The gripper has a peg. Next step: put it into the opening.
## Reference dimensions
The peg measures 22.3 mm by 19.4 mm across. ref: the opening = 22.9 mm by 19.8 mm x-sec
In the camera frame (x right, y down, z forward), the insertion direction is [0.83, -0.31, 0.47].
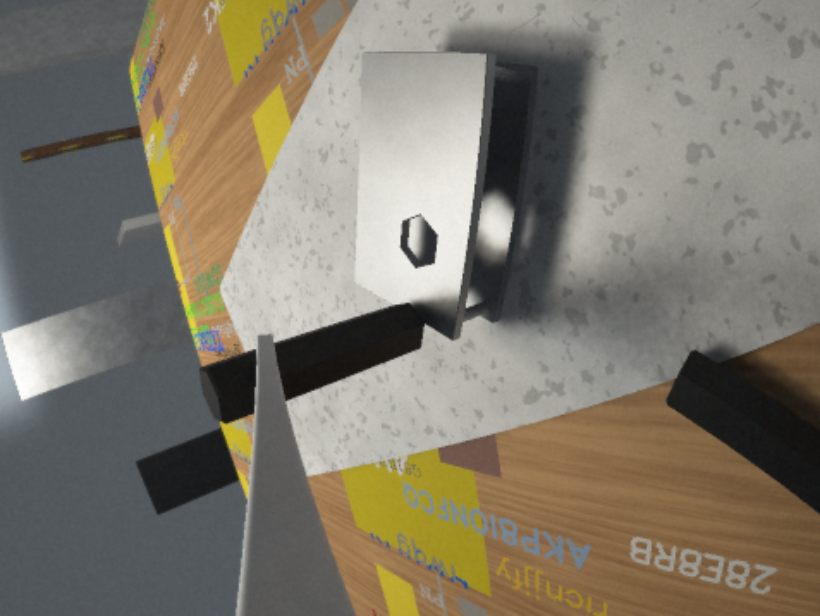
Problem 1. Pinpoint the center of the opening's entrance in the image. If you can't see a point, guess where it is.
[418, 241]
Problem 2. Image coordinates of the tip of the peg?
[408, 325]
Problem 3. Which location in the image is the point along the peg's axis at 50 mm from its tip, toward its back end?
[306, 361]
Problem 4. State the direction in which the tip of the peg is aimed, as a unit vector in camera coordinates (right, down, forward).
[0.83, -0.30, 0.47]
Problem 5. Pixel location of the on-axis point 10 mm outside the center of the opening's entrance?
[399, 245]
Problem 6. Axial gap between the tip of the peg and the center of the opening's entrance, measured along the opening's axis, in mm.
2 mm
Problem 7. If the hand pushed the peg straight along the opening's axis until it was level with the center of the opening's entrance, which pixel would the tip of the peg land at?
[412, 324]
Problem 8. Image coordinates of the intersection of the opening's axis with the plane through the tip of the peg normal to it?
[414, 242]
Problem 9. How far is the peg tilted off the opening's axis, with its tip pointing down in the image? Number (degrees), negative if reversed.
1
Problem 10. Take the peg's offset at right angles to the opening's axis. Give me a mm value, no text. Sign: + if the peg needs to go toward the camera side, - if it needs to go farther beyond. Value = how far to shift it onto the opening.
18
